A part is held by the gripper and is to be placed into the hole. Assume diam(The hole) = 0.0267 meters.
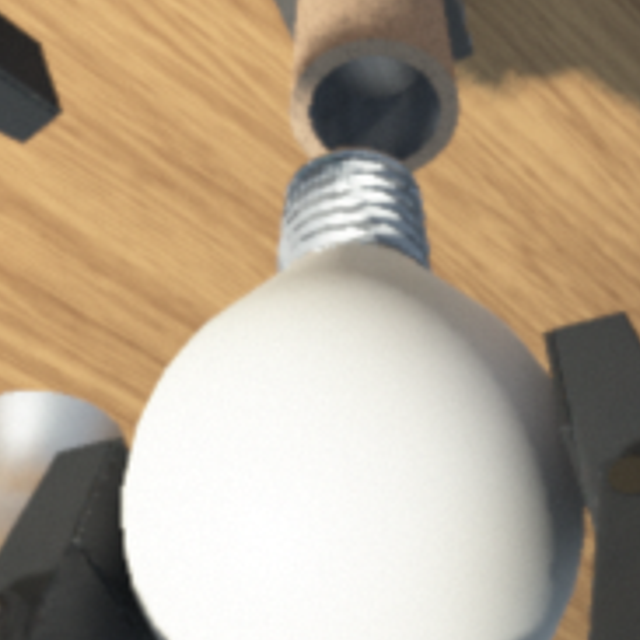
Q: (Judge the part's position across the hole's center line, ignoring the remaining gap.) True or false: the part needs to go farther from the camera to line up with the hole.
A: False
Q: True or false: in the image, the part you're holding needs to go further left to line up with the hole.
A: False
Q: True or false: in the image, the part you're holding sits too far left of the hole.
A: True
